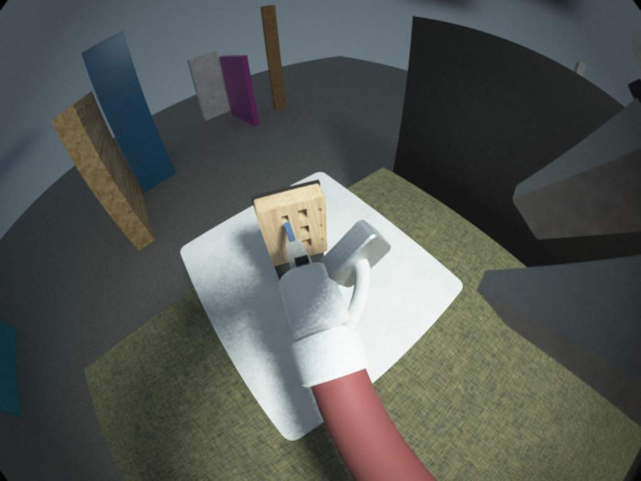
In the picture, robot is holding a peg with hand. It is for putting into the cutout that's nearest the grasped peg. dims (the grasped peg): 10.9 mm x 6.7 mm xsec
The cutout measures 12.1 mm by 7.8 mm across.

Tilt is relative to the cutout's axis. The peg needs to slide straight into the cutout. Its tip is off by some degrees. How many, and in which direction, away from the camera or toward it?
15 degrees, toward the camera.
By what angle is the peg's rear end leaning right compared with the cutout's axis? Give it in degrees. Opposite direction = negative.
0
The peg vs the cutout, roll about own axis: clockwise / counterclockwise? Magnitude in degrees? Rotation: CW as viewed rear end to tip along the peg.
Unclear from this view: probably between 28° clockwise and 9° counterclockwise. A closer look or another angle would help.
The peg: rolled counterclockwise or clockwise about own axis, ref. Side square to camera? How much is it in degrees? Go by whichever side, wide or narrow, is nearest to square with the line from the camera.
Hard to tell from this view: probably between 34° clockwise and 2° counterclockwise. A closer look or another angle would help.
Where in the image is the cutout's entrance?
(285,219)
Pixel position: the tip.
(286,224)
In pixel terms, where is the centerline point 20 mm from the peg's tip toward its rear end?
(291,239)
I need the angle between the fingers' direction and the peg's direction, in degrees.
10°
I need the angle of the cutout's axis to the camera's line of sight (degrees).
46°
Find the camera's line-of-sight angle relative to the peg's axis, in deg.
62°
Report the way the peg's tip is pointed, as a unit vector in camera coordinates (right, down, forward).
[-0.33, -0.86, 0.38]
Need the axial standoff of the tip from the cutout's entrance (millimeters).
7.9 mm
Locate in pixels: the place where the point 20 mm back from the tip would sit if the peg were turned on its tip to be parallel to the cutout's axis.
(290,236)
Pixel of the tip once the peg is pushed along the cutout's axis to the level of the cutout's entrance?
(285,219)
